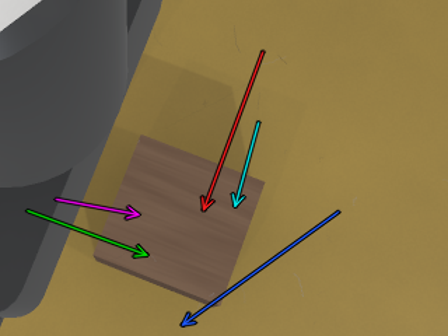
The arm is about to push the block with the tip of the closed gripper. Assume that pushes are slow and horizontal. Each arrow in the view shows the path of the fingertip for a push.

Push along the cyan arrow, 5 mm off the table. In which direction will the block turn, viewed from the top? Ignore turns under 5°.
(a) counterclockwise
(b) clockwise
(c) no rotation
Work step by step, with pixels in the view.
The push goes from (258, 122) to (235, 206).
In the view, it goes mostly down.
The center of mass is at (177, 222).
The push's line passes right of the center of mass.
Pushing down, right of the center of mass, turns it clockwise.
Answer: b
